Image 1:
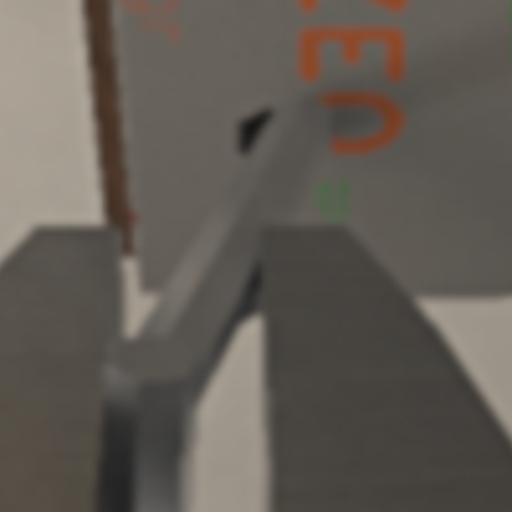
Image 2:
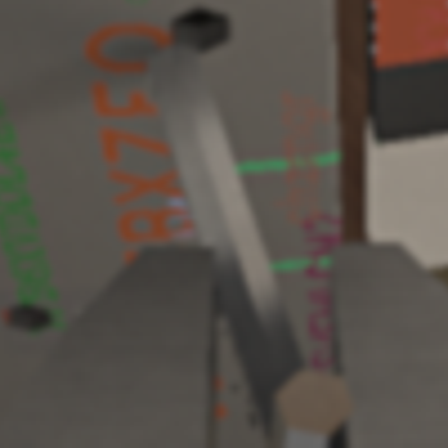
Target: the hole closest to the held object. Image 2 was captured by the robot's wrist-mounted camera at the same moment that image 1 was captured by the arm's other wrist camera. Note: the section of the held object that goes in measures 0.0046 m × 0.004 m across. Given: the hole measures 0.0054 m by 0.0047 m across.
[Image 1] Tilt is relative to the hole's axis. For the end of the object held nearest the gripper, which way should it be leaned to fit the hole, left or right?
right
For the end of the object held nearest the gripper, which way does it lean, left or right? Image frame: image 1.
left
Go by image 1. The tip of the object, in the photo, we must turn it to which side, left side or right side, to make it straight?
left
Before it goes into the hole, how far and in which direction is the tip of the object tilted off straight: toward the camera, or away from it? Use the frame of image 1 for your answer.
11.8° away from the camera
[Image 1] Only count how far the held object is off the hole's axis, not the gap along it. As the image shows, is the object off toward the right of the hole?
Yes
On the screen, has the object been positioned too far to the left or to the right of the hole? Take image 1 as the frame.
It has been positioned too far to the right.
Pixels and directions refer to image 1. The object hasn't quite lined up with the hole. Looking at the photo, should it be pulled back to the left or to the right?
It should be pulled back to the left.
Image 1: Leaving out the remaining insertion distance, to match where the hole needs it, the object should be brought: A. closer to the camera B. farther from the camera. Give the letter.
B
